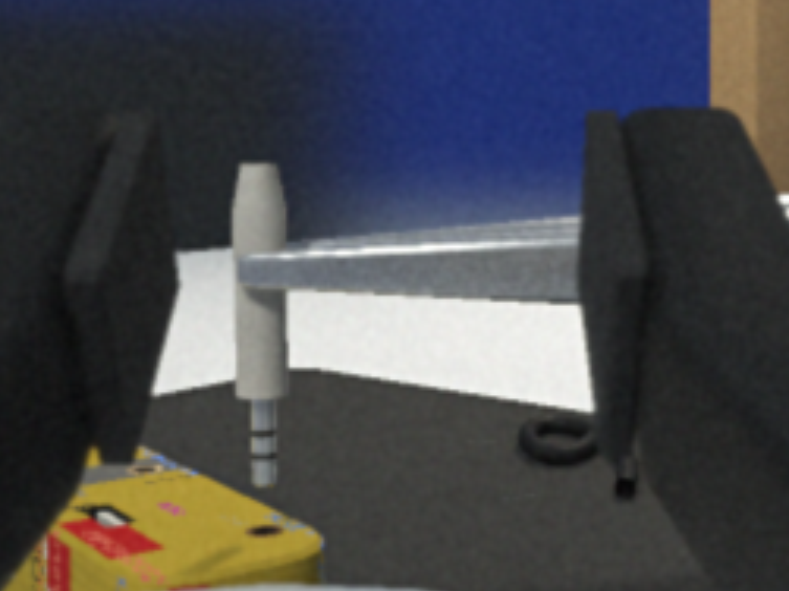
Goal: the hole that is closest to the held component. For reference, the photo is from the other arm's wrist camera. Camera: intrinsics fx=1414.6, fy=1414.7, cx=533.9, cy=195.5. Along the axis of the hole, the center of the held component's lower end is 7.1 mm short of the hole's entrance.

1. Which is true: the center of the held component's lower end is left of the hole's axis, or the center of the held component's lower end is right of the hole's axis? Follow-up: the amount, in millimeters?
0.0 mm
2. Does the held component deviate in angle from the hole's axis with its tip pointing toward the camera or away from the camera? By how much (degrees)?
0°
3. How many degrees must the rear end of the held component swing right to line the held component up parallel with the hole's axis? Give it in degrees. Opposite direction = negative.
0
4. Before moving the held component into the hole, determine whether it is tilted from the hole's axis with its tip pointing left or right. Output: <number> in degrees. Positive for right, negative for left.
0
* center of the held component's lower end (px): [264, 485]
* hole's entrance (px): [265, 531]
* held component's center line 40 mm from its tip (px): [259, 221]
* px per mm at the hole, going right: 6.7
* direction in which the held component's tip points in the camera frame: [0.01, 1.00, 0.06]
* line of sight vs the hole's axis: 73°
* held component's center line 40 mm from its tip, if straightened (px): [259, 221]
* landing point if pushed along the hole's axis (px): [265, 531]
